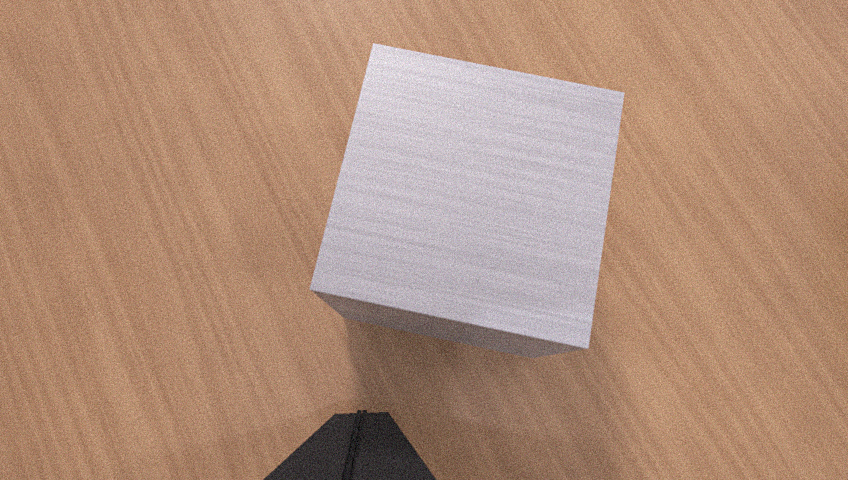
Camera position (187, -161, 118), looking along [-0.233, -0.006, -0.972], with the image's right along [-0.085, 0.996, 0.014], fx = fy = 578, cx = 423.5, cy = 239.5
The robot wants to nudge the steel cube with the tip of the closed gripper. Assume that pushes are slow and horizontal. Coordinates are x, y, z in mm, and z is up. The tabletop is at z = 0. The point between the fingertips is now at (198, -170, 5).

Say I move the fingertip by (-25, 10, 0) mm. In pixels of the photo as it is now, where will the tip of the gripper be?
(426, 303)

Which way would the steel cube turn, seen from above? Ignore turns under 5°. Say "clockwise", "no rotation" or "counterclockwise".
no rotation
